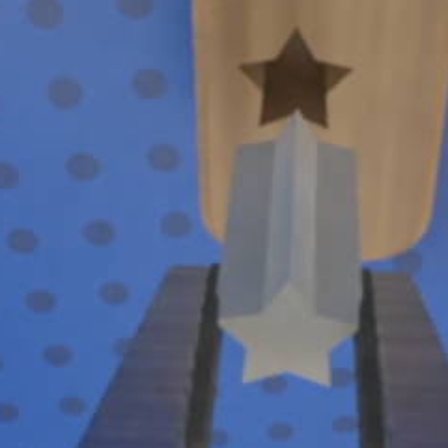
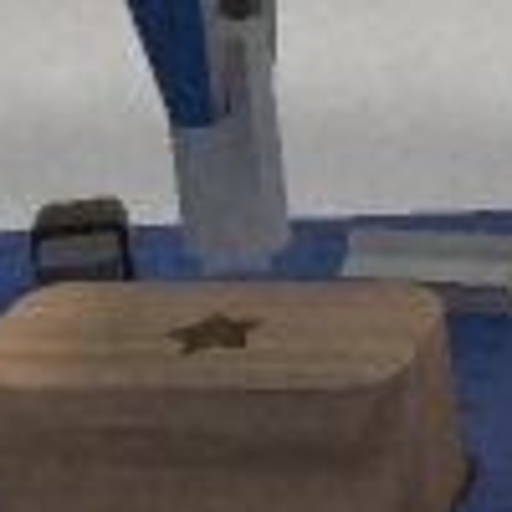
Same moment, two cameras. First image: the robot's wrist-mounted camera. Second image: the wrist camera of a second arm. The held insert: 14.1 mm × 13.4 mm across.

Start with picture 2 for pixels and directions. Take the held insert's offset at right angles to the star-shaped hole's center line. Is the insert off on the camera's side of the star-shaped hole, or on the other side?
the camera's side
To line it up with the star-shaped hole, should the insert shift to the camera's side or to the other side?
the other side
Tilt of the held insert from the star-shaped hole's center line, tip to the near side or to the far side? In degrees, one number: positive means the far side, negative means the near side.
+1
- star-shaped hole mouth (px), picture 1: [294, 84]
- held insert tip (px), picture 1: [295, 163]
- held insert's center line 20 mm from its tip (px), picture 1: [290, 268]
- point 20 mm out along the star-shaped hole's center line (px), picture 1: [291, 167]
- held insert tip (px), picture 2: [238, 255]
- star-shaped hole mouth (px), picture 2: [214, 333]
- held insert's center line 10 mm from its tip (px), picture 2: [229, 184]
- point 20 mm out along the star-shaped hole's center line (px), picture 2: [192, 193]
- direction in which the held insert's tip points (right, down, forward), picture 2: [0.09, 0.94, 0.34]
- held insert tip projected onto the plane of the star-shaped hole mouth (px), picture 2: [249, 332]
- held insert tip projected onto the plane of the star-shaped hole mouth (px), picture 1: [296, 119]
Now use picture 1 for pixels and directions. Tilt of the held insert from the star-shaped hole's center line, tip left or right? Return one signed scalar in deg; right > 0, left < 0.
0
